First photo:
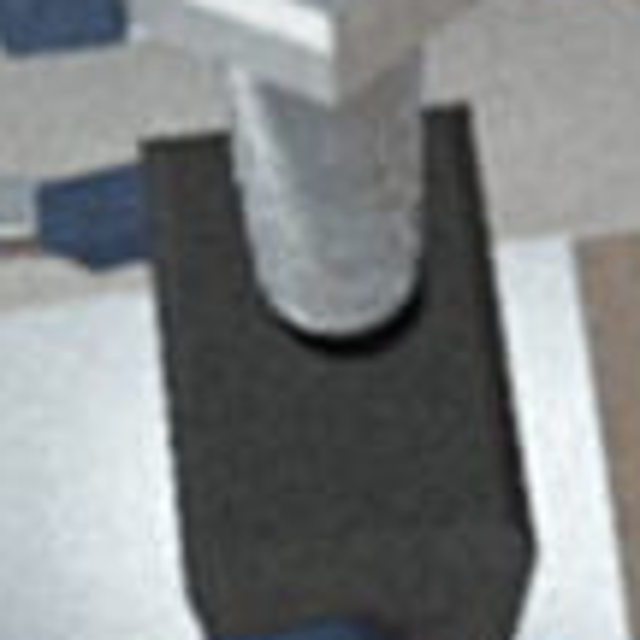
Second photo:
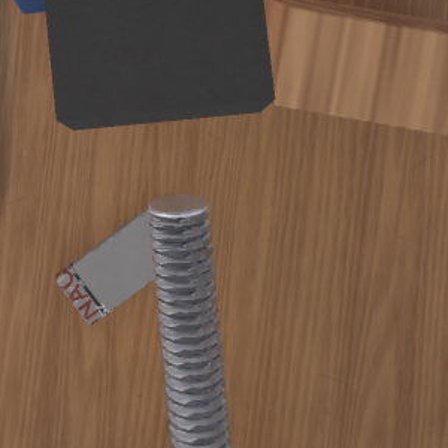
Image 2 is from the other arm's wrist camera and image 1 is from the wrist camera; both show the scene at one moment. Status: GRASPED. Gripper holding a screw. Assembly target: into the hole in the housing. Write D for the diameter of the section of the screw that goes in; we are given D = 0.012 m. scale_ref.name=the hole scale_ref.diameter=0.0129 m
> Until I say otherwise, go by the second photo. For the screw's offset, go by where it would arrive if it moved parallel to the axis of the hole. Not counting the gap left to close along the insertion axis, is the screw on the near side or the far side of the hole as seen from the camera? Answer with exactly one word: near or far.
near

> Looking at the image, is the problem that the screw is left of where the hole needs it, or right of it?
It's left of it.

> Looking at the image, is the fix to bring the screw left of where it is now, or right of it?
The fix is to bring it right.
